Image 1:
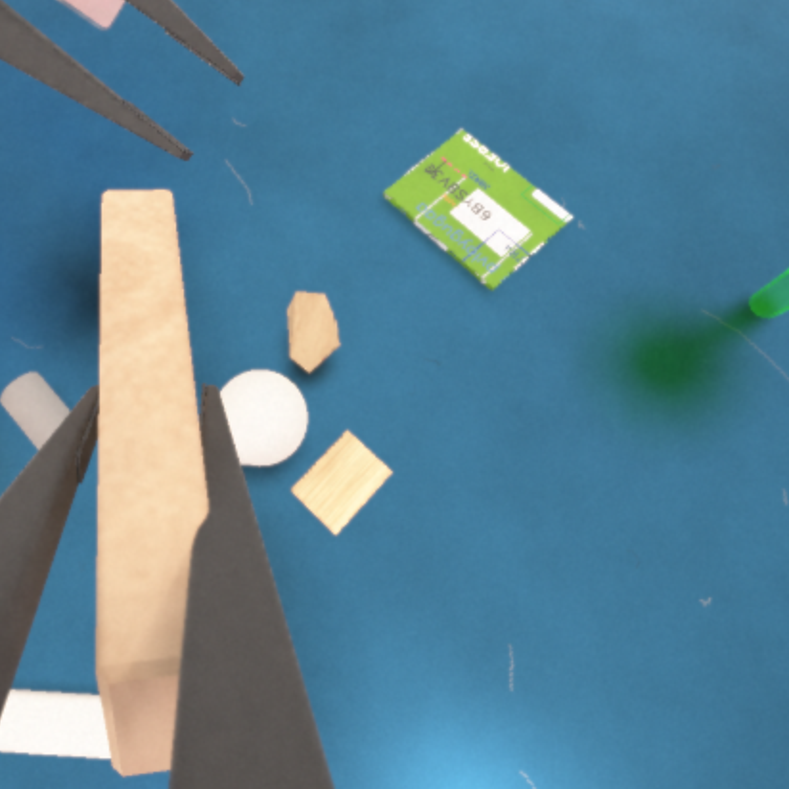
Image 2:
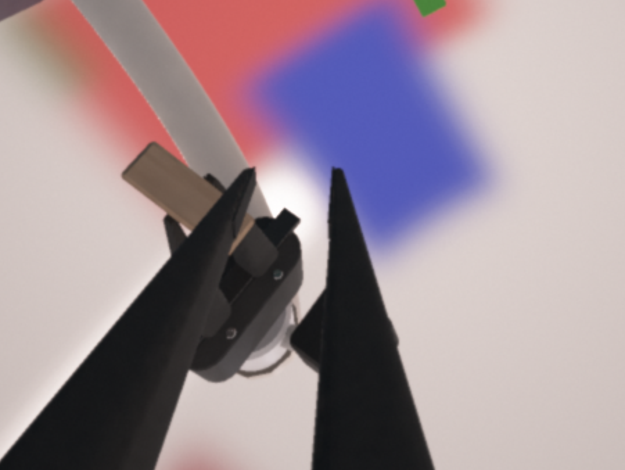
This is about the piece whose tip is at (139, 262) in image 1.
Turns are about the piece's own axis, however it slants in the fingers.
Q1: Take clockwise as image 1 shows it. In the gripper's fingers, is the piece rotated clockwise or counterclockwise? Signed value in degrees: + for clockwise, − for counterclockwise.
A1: 4

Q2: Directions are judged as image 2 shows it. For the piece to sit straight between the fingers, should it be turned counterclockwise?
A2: no
